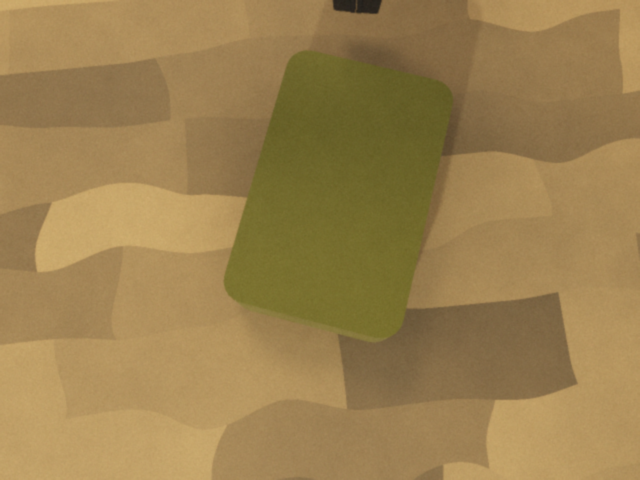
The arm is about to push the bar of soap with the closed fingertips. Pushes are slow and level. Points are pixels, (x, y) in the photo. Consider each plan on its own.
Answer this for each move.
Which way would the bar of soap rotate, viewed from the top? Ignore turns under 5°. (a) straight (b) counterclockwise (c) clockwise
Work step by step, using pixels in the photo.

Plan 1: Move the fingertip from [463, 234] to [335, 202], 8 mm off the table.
Center of mass: [340, 197]
Looking along the push, its line passes 1 mm left of the center of mass.
That leaves almost no lever to turn it.
Answer: a

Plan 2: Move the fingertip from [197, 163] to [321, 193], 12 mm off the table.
Center of mass: [340, 197]
The line of the push goes through the center of mass.
That leaves almost no lever to turn it.
Answer: a

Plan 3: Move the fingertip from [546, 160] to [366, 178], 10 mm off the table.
Center of mass: [340, 197]
Looking along the push, its line passes 7 mm right of the center of mass.
Pushing on the right turns it counterclockwise.
Answer: b
